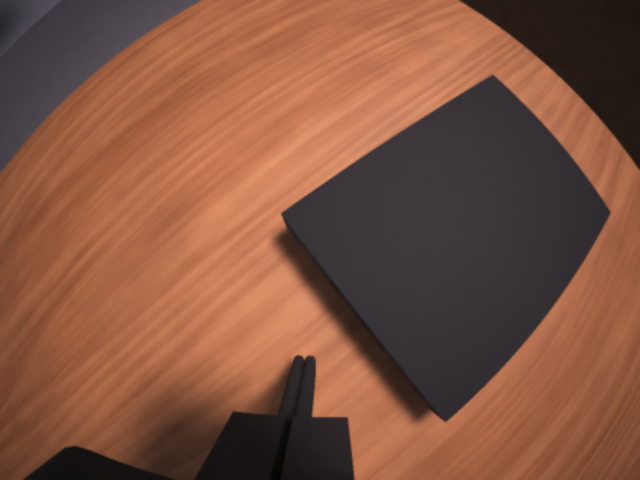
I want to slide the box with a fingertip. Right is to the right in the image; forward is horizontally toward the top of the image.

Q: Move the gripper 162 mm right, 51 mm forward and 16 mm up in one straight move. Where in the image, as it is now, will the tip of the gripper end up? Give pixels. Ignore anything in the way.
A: (587, 249)

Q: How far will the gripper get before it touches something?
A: About 30 mm
